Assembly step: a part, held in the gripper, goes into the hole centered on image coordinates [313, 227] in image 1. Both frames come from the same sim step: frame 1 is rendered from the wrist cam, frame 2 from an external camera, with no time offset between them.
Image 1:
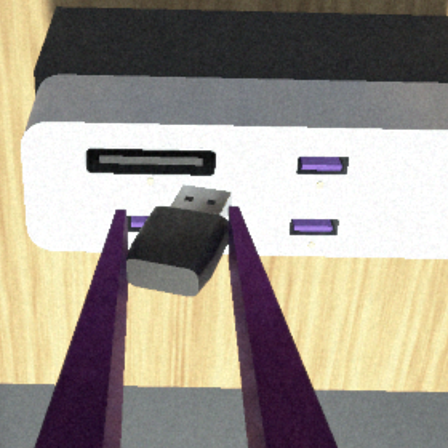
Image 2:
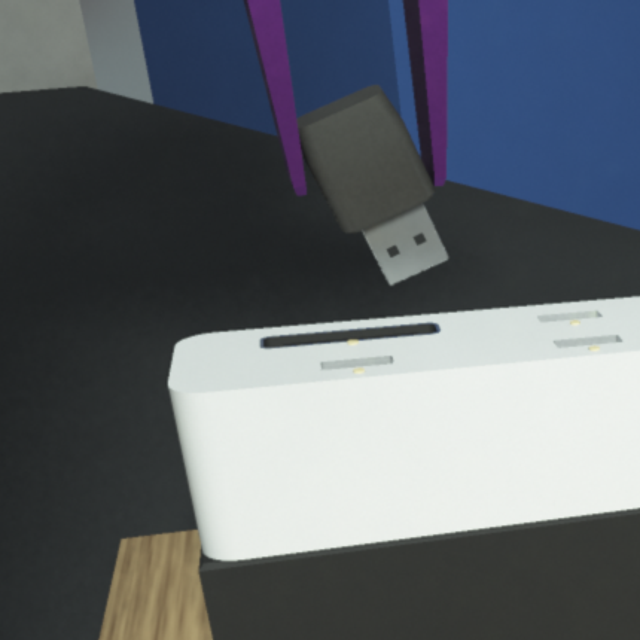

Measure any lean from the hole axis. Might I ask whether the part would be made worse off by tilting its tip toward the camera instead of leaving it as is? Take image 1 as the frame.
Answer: Yes
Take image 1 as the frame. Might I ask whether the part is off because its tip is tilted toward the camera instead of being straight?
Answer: Yes
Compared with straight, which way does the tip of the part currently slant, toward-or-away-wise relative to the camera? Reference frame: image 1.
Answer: Toward the camera
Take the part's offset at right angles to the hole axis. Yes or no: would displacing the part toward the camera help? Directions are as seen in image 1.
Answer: No
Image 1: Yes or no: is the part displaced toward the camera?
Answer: Yes
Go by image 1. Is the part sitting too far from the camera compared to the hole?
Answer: No
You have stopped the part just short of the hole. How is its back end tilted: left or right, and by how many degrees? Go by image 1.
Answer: Left, 21°
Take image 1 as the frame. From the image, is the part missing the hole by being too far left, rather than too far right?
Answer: Yes
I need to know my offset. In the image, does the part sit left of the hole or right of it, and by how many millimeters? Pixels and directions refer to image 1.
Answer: Left of it, 23.6 mm
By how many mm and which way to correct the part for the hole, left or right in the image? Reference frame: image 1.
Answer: 23.6 mm right
